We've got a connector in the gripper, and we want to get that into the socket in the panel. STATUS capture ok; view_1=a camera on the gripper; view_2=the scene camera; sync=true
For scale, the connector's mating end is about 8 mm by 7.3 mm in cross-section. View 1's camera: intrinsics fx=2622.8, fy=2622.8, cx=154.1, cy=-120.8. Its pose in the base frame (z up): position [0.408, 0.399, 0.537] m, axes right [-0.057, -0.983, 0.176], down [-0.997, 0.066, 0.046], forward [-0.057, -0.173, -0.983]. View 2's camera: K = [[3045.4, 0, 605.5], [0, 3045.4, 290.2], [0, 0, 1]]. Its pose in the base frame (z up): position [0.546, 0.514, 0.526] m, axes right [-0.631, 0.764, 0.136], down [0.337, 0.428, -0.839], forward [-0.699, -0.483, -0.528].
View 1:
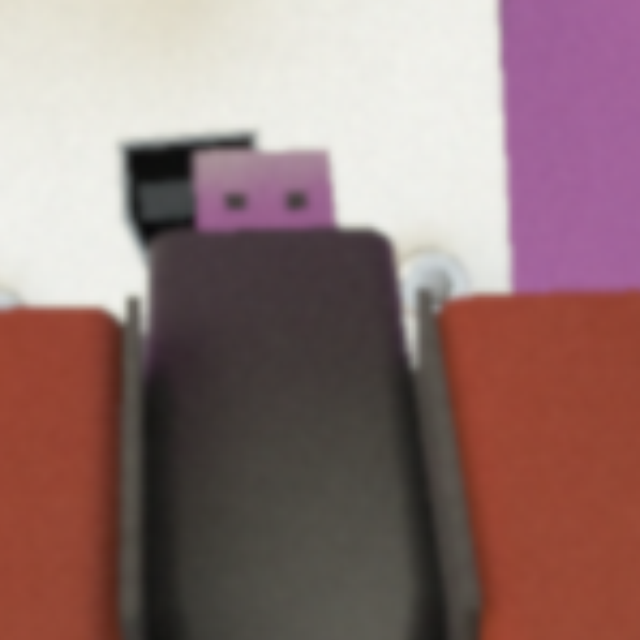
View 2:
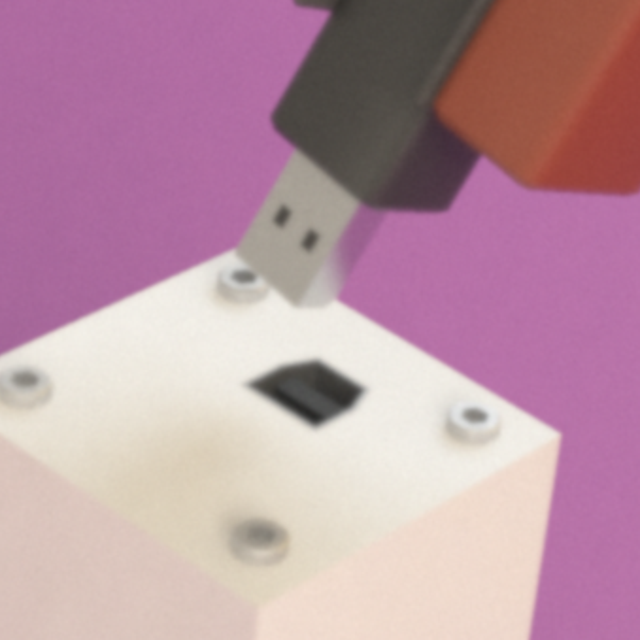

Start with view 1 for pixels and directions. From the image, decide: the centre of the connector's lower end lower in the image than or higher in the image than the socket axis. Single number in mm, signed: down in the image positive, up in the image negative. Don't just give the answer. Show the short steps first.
Tip at (263, 198), socket at (192, 200)
Gap along the axis ≈ 10.7 mm
Pushed straight in, it lands at (227, 171)
Its miss has a component of 28.2 px up in the image
Scale that way ≈ 15.5 px/mm
Offset = 28.2 / 15.5 = 1.8 mm
Final answer: -1.8

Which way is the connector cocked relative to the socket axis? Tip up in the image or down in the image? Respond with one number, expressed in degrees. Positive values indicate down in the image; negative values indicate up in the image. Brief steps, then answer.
Tip at (263, 198)
30 mm back along its center line: (286, 536)
If it were straight, that would be at (396, 300)
The difference has a component of 246.7 px down in the image
At about 20.02 px/mm, that's 246.7 / 20.02 = 12.3 mm
Its rear end leans asin(12.3 / 30) = 24° that way, so its tip points up in the image
Final answer: -24

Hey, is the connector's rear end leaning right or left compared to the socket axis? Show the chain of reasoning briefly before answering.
Tip at (263, 198)
30 mm back along its center line: (286, 536)
If it were straight, that would be at (396, 300)
The difference has a component of 94.1 px left
At about 19.69 px/mm, that's 94.1 / 19.69 = 4.8 mm
Its rear end leans asin(4.8 / 30) = 9° that way, so its tip points right
Final answer: left
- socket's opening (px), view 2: (311, 390)
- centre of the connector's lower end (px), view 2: (288, 283)
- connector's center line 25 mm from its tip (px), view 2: (433, 41)
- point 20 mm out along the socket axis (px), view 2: (331, 196)
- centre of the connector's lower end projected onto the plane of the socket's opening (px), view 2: (278, 385)

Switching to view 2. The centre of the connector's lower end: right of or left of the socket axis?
left
